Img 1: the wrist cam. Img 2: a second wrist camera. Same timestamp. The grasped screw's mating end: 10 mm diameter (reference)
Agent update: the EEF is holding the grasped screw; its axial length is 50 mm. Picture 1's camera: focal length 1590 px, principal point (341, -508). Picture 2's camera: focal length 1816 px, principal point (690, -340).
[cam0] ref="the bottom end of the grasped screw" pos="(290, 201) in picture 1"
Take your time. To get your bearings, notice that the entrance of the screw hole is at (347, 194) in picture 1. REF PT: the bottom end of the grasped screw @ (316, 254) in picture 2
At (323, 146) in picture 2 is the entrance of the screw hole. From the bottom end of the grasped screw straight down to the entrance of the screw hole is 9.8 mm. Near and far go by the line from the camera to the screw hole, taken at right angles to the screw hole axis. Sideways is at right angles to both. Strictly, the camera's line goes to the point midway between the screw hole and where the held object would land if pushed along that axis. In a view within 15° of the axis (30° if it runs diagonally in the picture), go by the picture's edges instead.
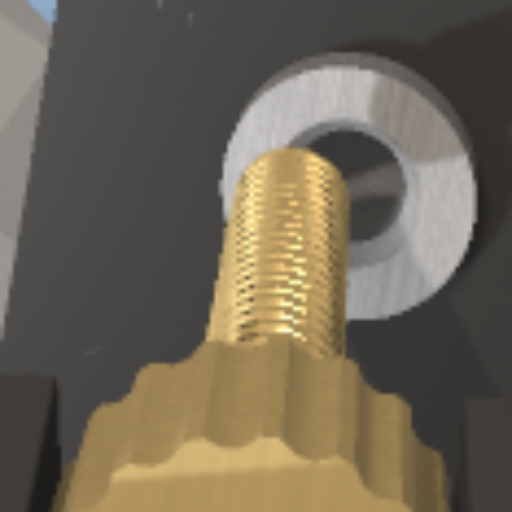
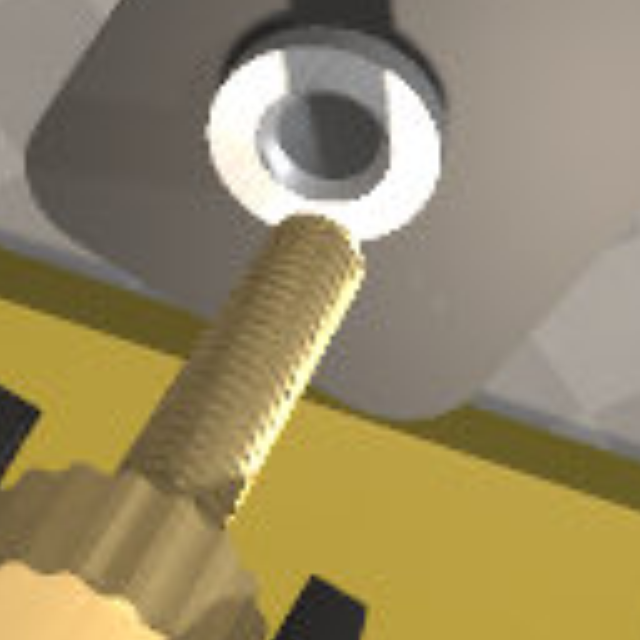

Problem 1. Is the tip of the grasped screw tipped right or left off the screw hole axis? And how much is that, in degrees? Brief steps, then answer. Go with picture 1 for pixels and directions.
Tip at (290, 201)
30 mm back along its center line: (267, 421)
If it were straight, that would be at (215, 413)
The difference has a component of 52.0 px right
At about 15.3 px/mm, that's 52.0 / 15.3 = 3.4 mm
Its tail end leans asin(3.4 / 30) = 7° that way, so its tip points left
Answer: left, 7°
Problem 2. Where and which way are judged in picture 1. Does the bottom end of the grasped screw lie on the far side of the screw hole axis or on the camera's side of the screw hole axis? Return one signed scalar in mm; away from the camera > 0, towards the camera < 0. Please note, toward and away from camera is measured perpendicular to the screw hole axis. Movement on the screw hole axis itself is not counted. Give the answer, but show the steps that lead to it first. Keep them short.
Picture 1: tip at (290, 201), screw hole at (347, 194)
Picture 2: tip at (316, 254), screw hole at (323, 146)
Let g be the gap along the axis, d the offset away from picture 1's camera, and s the offset to the right in picture 1
s ≈ -4.5 mm
In picture 1 it looks 1.9 mm out along the axis: 0.44 g + 0.9 d + 0.03 s = 1.9
In picture 2 it looks 9.3 mm out along the axis: 0.64 g - 0.72 d - 0.27 s = 9.3
Solving: g = 9.8 mm, d = -2.5 mm
Answer: -2.5
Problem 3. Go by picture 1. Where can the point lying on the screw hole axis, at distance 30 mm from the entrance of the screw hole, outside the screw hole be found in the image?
(292, 387)
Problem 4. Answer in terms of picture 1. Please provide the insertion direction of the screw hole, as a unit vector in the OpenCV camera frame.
[0.13, -0.03, 0.99]
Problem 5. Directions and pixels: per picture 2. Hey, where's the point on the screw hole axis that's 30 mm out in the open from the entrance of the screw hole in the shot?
(229, 369)
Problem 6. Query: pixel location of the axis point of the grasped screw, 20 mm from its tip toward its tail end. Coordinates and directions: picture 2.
(229, 400)
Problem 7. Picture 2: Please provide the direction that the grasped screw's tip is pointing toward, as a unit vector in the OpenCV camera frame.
[0.17, -0.31, 0.94]
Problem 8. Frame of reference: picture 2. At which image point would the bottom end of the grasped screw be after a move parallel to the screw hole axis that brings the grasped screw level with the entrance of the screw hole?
(342, 188)
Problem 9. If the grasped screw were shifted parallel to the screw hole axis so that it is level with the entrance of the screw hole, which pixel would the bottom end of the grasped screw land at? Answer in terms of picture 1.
(308, 150)
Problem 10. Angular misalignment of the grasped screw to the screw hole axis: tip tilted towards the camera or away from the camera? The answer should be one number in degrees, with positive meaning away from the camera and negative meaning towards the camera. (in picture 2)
1
